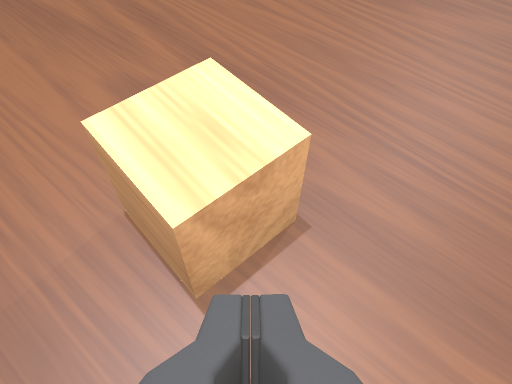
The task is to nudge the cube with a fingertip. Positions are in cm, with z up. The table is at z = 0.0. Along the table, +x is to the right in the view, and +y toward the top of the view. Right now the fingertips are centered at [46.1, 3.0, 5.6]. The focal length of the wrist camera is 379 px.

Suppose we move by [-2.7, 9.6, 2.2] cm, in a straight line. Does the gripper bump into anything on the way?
Yes

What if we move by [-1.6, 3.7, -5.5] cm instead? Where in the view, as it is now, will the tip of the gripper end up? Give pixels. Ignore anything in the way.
[216, 277]

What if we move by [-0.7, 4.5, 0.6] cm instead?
[231, 181]

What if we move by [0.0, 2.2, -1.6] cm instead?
[251, 275]

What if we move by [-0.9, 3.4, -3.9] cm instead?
[229, 270]

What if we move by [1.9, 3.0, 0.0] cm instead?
[311, 230]

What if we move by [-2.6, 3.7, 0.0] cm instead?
[171, 210]

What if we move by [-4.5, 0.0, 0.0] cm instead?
[83, 327]
